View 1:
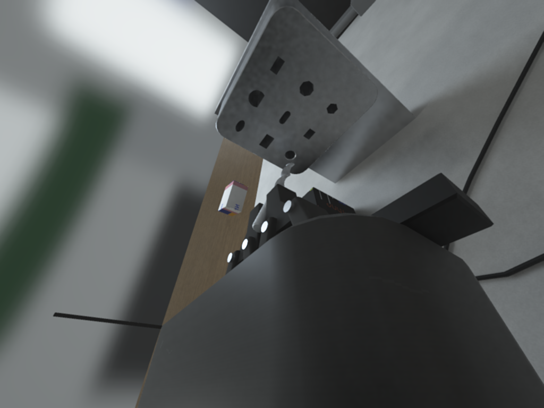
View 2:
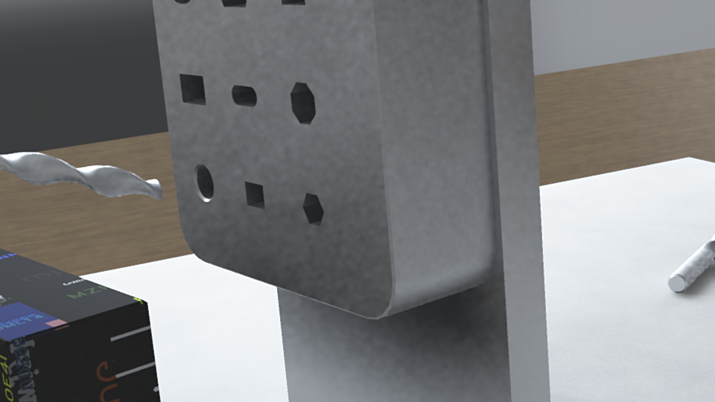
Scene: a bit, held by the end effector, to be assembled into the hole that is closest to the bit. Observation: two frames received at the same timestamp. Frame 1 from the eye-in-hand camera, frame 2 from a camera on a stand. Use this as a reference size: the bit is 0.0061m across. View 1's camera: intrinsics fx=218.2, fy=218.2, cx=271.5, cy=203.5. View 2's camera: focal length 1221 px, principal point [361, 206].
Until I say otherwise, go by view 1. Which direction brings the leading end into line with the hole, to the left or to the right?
right
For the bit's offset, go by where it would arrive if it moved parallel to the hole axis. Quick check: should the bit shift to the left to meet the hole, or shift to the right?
It should shift to the right.
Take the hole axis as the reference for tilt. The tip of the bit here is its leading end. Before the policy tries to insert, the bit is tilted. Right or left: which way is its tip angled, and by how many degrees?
Right, 15 degrees
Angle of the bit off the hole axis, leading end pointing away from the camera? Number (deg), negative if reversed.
14
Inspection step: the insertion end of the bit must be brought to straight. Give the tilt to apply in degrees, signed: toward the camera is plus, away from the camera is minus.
14°
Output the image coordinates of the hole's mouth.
[290, 155]
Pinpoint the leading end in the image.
[290, 164]
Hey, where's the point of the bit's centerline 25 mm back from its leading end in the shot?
[280, 184]
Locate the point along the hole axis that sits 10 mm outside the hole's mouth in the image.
[291, 164]
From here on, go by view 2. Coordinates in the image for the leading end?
[157, 189]
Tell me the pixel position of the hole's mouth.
[203, 182]
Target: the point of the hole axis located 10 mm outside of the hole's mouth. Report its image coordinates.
[160, 192]
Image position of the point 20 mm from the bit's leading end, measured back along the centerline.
[66, 174]
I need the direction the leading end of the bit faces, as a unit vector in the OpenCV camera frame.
[0.77, 0.15, 0.62]
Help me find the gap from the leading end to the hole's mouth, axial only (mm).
10.6 mm
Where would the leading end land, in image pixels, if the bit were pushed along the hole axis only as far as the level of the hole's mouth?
[202, 179]
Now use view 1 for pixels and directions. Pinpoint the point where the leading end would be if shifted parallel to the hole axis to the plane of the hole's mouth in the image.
[289, 155]
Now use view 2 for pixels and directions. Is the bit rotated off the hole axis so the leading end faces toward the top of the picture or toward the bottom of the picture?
down
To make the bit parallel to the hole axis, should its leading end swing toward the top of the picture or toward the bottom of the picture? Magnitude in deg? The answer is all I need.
up, 20°
